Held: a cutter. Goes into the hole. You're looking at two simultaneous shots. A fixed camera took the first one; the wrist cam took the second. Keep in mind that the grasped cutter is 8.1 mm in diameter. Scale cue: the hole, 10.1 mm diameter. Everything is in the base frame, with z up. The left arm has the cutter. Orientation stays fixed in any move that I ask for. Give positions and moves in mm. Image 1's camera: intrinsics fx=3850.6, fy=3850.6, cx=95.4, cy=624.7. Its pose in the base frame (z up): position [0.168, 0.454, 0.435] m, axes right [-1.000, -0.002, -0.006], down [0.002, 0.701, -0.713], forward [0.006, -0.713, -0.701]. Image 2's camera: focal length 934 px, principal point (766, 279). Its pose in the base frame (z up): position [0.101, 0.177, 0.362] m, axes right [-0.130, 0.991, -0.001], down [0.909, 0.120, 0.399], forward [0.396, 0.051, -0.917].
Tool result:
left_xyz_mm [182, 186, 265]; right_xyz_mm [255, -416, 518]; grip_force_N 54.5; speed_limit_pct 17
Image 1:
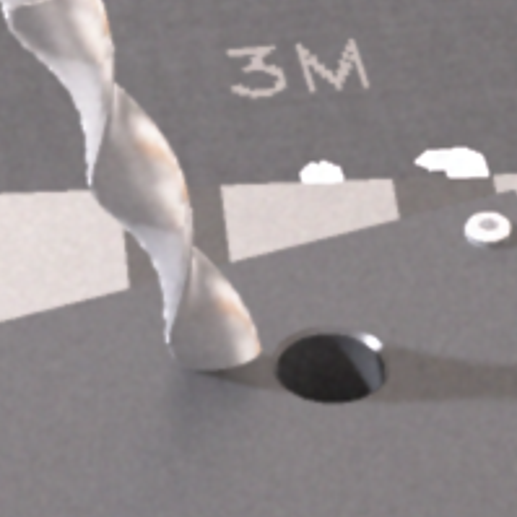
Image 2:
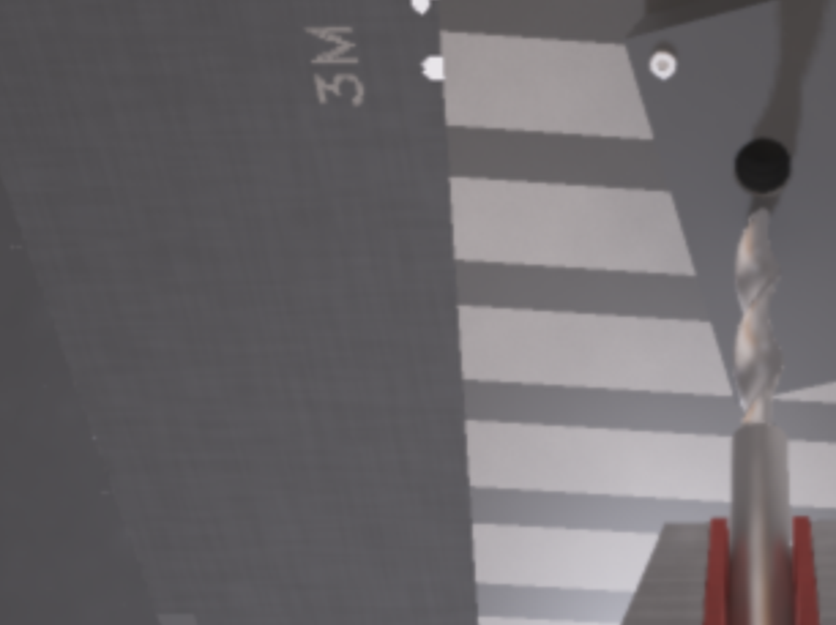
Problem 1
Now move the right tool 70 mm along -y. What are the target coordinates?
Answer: [255, -486, 518]
